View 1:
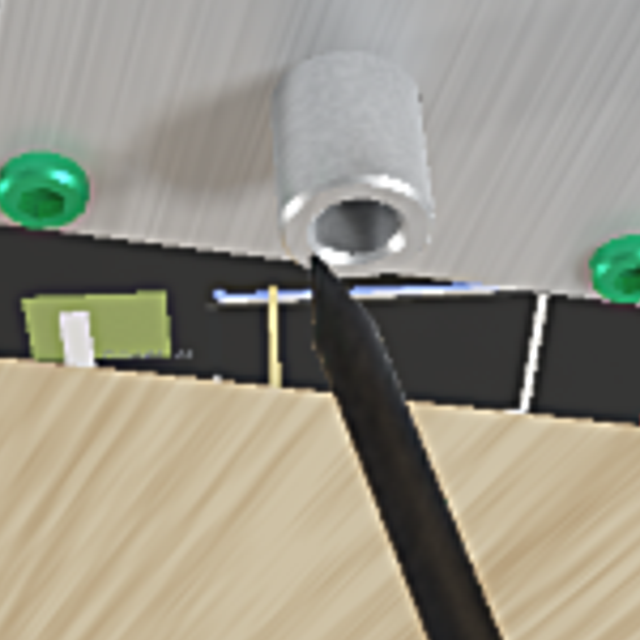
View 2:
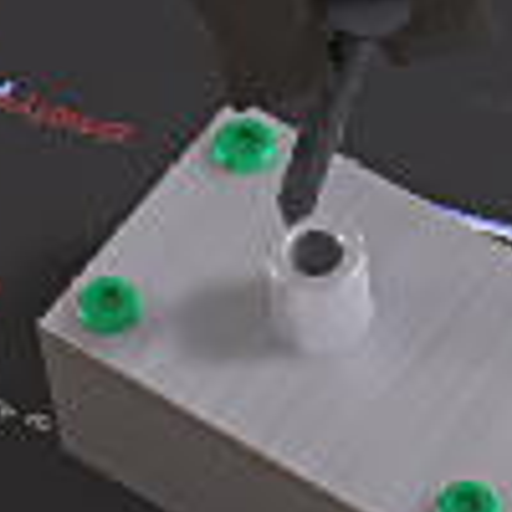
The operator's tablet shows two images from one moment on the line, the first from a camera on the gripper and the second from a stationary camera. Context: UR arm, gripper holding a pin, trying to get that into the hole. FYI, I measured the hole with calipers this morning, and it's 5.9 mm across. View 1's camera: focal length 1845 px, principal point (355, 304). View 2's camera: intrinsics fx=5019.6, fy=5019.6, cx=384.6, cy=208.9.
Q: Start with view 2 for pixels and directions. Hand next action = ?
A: Swing the pin's back end 11° left and 11° to the far side, pivoting on its tip. Shift the pin 2.5 mm right and 1.9 mm to the near side. Then slide it straight in.
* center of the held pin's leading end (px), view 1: (313, 256)
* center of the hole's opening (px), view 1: (357, 232)
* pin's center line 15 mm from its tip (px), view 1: (389, 448)
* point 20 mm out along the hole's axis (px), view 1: (382, 485)
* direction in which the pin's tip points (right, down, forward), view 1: [-0.32, -0.80, 0.50]
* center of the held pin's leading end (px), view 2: (288, 225)
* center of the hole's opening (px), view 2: (314, 250)
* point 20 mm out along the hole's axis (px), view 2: (302, 141)
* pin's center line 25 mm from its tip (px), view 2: (322, 124)
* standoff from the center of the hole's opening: 2.4 mm
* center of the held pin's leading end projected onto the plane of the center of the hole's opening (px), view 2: (289, 238)
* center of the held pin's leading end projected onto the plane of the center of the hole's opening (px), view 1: (311, 228)
